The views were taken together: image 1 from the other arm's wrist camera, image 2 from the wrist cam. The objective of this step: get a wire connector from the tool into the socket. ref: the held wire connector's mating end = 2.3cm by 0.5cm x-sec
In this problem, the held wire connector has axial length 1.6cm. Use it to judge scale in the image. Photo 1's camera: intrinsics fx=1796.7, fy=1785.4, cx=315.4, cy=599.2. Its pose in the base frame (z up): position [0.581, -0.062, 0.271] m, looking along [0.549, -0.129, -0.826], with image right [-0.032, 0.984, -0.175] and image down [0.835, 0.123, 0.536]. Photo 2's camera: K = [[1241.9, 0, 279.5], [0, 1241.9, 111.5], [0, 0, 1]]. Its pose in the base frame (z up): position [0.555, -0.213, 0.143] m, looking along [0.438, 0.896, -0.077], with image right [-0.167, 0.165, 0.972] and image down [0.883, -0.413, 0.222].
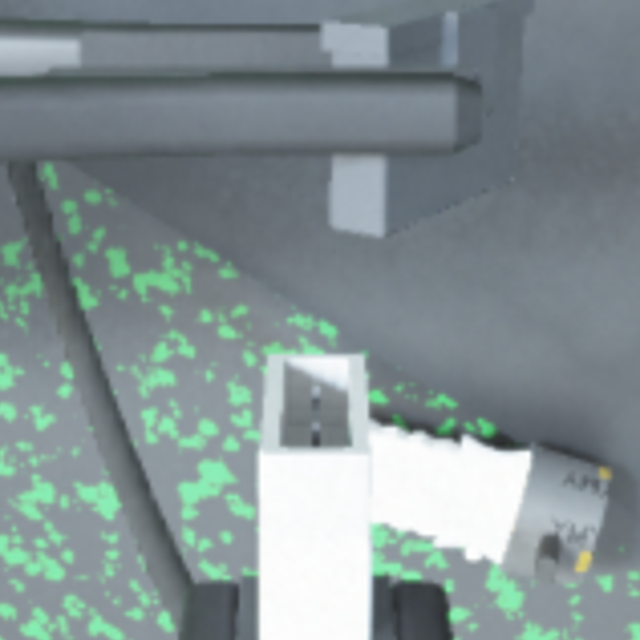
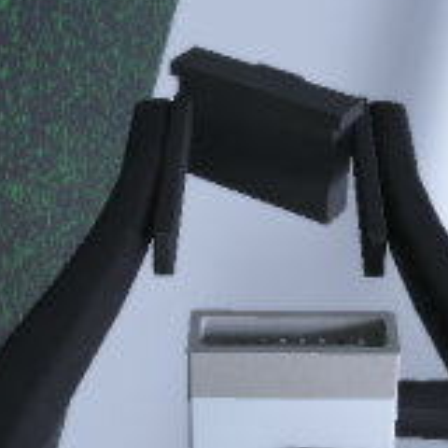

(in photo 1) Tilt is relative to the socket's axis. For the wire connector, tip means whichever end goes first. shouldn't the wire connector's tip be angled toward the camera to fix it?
yes
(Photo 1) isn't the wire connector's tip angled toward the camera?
no
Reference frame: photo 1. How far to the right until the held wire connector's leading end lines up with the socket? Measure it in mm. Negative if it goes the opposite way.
-9.0
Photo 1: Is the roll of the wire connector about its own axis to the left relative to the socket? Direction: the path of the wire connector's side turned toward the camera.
Yes
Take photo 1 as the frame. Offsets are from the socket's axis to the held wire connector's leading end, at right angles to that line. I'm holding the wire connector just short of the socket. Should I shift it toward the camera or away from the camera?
I should shift it toward the camera.
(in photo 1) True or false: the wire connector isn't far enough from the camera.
False
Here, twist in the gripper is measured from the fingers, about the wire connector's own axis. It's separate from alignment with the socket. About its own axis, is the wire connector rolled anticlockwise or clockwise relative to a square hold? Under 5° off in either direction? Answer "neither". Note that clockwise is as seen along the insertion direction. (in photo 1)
Clockwise
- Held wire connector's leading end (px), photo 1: [427, 203]
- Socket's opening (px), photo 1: [315, 400]
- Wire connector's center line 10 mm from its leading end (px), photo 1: [431, 79]
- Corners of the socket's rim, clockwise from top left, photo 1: [283, 359], [348, 359], [353, 447], [278, 447]
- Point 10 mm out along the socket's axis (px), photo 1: [315, 282]
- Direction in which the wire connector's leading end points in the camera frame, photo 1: [0.00, 0.90, 0.45]
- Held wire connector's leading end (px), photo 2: [259, 189]
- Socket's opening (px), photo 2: [293, 331]
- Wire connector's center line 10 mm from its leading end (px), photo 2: [262, 121]
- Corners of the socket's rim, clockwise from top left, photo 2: [201, 316], [385, 318], [388, 346], [198, 345]
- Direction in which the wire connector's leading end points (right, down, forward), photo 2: [-0.05, 0.88, 0.47]
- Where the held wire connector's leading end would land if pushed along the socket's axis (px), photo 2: [258, 288]
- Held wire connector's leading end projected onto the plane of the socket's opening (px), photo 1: [423, 383]
